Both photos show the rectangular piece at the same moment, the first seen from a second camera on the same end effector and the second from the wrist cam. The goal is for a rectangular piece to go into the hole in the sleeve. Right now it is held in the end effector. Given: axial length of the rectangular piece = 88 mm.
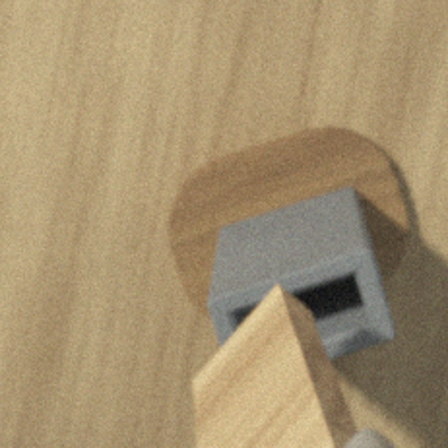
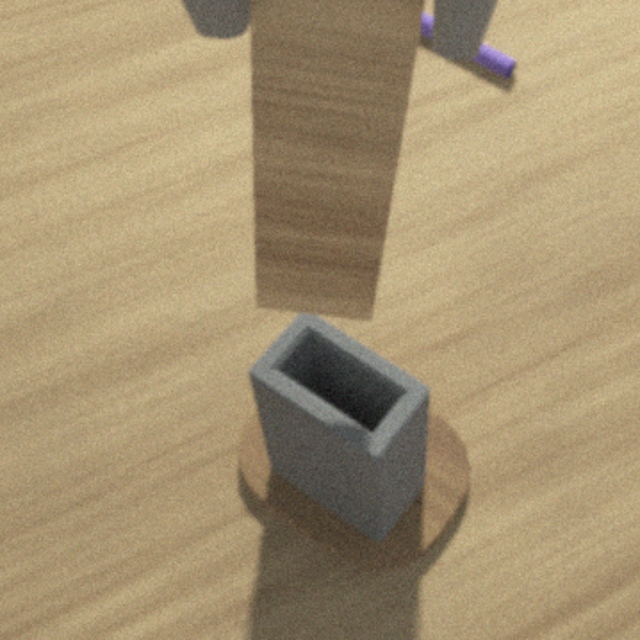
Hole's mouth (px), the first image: x=302, y=320
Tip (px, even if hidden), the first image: x=251, y=344
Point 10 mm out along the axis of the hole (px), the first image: x=304, y=347
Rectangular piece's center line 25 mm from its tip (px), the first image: x=268, y=418
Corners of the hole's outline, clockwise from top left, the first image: x=233, y=315, x=355, y=275, x=370, y=324, x=249, y=364
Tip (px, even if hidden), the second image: x=316, y=299
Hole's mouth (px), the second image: x=339, y=380
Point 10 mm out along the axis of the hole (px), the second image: x=336, y=348
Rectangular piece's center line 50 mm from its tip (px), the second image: x=333, y=82
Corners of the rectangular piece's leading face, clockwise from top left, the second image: x=268, y=280, x=369, y=293, x=365, y=318, x=263, y=305
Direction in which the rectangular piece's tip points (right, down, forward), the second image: [-0.19, 0.56, 0.81]
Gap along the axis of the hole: 12.6 mm
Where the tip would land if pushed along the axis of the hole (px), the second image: x=321, y=341
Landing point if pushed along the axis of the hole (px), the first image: x=253, y=310
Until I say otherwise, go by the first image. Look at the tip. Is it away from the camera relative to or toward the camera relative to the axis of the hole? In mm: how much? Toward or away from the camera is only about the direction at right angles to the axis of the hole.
Toward, 1.6 mm
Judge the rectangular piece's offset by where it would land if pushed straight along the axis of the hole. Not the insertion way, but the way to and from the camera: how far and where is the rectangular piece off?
1.6 mm too close to the camera
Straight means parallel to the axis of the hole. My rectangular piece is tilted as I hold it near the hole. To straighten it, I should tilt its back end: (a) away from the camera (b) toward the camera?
a
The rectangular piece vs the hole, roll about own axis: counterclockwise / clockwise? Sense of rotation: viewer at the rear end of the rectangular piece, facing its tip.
Counterclockwise
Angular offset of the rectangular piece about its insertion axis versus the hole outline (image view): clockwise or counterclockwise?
counterclockwise
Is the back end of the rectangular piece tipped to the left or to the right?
right
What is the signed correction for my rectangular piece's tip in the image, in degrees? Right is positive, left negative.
5°
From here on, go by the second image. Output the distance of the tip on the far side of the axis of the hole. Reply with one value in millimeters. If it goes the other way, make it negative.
6.8
